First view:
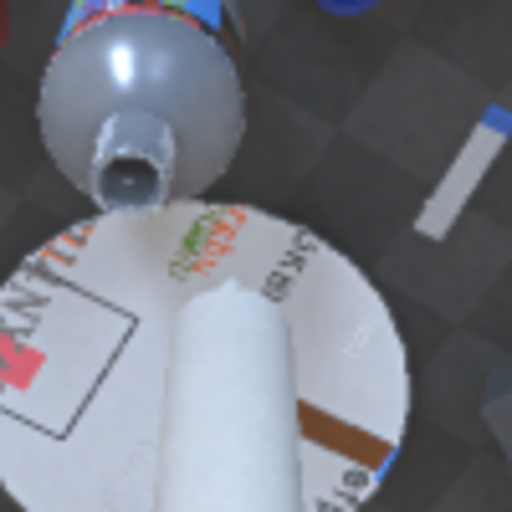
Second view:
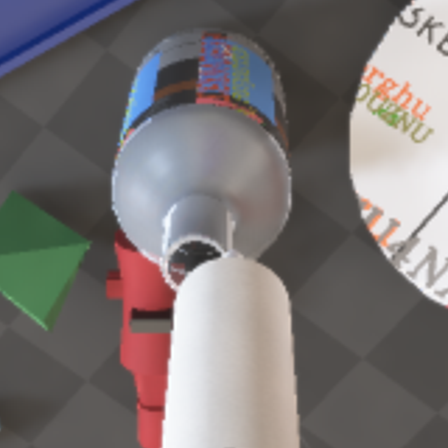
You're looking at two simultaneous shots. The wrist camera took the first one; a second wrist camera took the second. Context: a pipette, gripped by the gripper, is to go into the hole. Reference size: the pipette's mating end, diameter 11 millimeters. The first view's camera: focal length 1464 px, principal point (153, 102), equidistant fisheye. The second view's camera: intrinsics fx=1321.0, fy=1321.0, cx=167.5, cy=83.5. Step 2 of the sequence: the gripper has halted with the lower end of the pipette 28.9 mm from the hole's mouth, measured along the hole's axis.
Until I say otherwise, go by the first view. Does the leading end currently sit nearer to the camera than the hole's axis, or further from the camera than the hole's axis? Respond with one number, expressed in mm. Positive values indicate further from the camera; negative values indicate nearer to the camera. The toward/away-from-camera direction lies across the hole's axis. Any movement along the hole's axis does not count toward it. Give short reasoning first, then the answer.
The first view: leading end at (230, 285), hole at (129, 185)
The second view: leading end at (233, 254), hole at (196, 266)
Let g be the gap along the axis, d the offset away from the first view's camera, and s the offset to the right in the first view
s ≈ 19.1 mm
In the first view it looks 13.5 mm out along the axis: 0.4 g + 0.91 d - 0.08 s = 13.5
In the second view it looks 6.6 mm across the axis (right is positive): 0.99 d + 0.14 s = 6.6
Solving: g = 28.5 mm, d = 4.0 mm
Final answer: 4.0
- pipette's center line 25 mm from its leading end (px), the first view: (230, 360)
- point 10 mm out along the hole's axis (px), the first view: (125, 207)
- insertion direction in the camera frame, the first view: [0.05, -0.34, 0.94]
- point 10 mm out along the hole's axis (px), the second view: (194, 290)
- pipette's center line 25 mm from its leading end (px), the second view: (232, 323)
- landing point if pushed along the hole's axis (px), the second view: (233, 188)
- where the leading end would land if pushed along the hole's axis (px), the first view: (231, 213)
